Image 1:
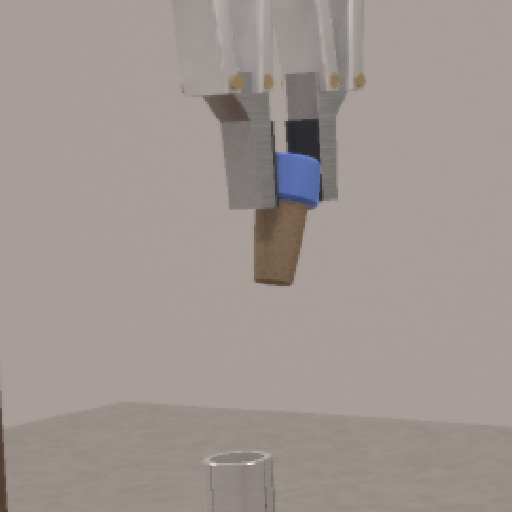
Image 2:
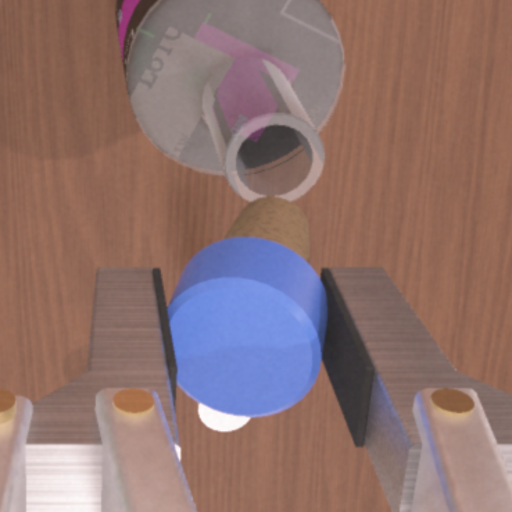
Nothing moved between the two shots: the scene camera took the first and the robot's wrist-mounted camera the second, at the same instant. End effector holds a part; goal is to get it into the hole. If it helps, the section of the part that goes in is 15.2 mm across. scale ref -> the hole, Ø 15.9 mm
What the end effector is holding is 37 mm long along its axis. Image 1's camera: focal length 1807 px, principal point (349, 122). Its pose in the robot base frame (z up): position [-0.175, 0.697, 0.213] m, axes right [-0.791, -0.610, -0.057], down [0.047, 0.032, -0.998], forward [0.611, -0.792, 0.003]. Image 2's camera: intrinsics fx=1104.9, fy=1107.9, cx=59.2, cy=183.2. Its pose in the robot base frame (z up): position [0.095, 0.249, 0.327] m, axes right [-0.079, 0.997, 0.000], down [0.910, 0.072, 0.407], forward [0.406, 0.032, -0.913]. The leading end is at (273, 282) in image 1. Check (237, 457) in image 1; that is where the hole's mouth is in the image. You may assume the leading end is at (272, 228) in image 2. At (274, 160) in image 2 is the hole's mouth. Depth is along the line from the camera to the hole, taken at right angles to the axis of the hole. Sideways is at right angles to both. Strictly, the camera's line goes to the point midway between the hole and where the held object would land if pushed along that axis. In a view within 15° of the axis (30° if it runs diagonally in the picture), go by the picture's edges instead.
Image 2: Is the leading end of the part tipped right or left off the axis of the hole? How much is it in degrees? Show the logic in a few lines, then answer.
Leading end at (272, 228)
30 mm back along its center line: (245, 324)
If it were straight, that would be at (311, 327)
The difference has a component of 59.6 px left
At about 7.42 px/mm, that's 59.6 / 7.42 = 8.0 mm
Its tail end leans asin(8.0 / 30) = 15° that way, so its leading end points right
=> Right, 15 degrees

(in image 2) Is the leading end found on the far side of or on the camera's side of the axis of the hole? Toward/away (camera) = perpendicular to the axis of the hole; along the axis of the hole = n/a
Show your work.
Image 2: leading end at (272, 228), hole at (274, 160)
Image 1: leading end at (273, 282), hole at (237, 457)
Let g be the gap along the axis, d the offset away from image 2's camera, and s the offset to the right in image 2
s ≈ -5.0 mm
In image 2 it looks 9.8 mm out along the axis: 0.43 g + 0.9 d + 0.02 s = 9.8
In image 1 it looks 50.0 mm out along the axis: 0.98 g + 0.04 d - 0.17 s = 50.0
Solving: g = 50.7 mm, d = -13.2 mm
=> Camera's side
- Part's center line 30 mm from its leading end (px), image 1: (284, 183)
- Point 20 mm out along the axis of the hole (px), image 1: (233, 389)
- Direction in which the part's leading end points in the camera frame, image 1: [-0.10, 0.96, -0.25]
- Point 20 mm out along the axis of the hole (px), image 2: (293, 202)
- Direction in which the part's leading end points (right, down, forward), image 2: [0.29, -0.40, 0.87]
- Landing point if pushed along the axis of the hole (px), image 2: (228, 117)
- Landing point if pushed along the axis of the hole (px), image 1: (283, 453)
